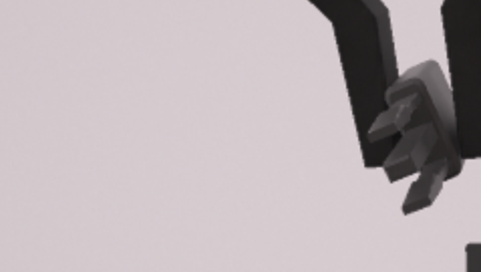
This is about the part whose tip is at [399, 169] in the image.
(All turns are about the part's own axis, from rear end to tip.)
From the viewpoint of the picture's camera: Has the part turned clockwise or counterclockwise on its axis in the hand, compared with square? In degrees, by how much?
counterclockwise, 17°
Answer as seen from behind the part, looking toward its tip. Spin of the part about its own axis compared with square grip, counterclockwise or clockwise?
clockwise
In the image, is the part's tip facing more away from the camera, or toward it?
toward
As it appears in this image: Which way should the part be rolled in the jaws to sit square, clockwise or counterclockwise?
clockwise
